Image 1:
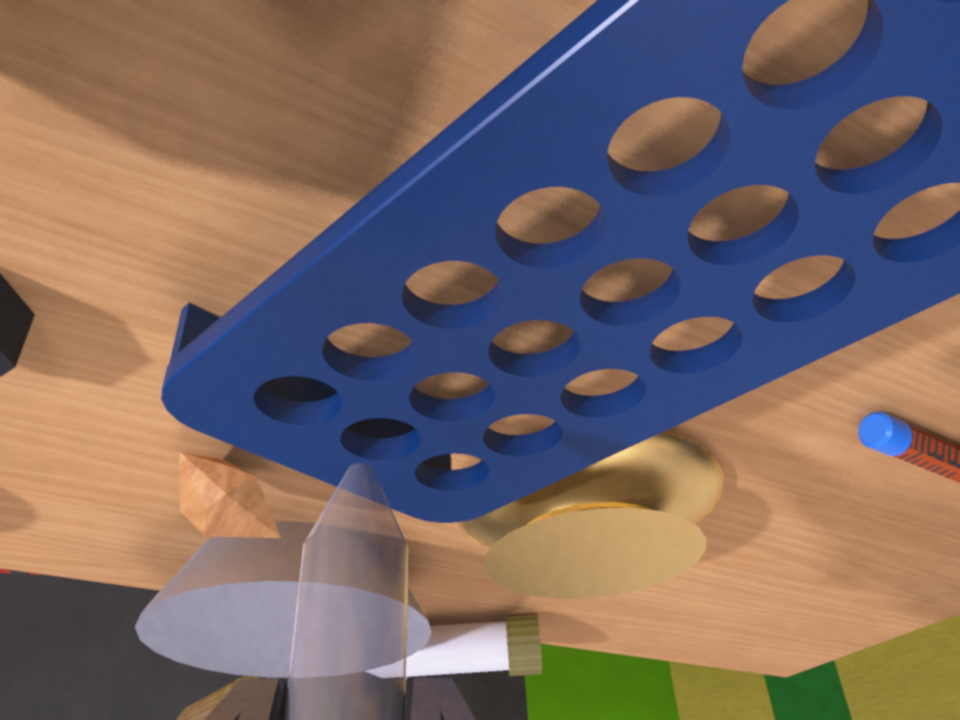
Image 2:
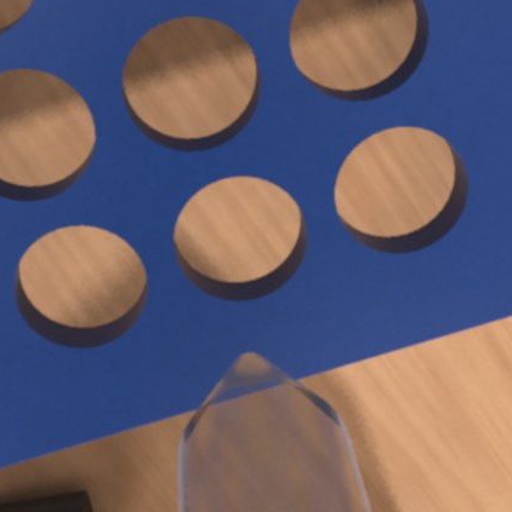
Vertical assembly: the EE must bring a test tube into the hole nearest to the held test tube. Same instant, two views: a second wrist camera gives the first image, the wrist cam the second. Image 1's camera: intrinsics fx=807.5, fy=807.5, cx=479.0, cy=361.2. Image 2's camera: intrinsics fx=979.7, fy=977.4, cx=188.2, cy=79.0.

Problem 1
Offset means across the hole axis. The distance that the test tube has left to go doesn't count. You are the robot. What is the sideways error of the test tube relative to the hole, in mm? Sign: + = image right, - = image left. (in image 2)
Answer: -1.9 mm
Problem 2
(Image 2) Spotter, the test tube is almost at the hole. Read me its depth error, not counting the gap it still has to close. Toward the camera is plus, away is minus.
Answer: -2.6 mm
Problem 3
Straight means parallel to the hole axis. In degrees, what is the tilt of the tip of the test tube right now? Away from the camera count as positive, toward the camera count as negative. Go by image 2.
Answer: -2°
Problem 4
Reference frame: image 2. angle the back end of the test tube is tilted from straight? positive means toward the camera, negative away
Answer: -2°
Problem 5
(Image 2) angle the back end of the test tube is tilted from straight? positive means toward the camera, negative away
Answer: -2°
